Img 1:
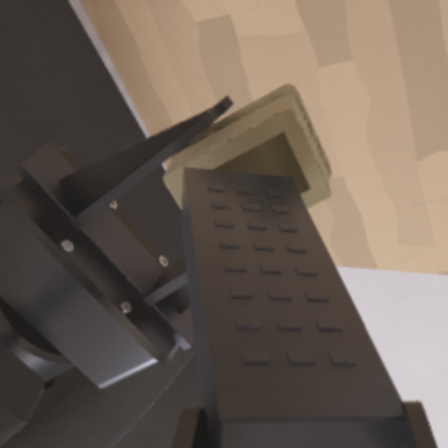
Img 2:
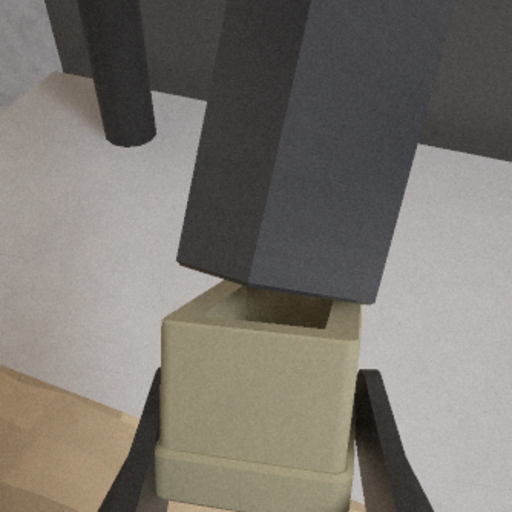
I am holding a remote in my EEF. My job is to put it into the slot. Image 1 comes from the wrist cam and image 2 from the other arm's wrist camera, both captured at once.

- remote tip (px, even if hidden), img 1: x=235, y=198
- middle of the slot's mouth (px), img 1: x=248, y=186
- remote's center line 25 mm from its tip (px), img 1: x=245, y=232
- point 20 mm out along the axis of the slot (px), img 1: x=244, y=207
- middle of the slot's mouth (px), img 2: x=279, y=300
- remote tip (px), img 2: x=281, y=286
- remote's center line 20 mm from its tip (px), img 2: x=307, y=175
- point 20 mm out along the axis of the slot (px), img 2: x=288, y=193
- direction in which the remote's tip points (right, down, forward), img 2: [-0.22, 0.96, 0.18]
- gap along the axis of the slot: 3.6 mm
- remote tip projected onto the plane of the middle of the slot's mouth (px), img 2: x=279, y=306
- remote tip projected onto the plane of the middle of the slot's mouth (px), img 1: x=236, y=195
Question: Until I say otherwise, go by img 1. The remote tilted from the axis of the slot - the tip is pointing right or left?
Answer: left
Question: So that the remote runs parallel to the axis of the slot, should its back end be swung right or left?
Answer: left
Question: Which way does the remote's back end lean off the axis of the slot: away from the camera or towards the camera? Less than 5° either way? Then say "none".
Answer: none
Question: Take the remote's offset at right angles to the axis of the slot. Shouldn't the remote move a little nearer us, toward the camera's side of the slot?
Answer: Yes
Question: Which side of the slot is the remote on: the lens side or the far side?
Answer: the far side
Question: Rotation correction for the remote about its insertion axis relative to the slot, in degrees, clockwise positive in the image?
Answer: -35
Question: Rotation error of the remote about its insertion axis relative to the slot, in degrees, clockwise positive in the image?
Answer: +35
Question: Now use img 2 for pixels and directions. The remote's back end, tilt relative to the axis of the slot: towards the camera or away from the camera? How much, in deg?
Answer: 7° away
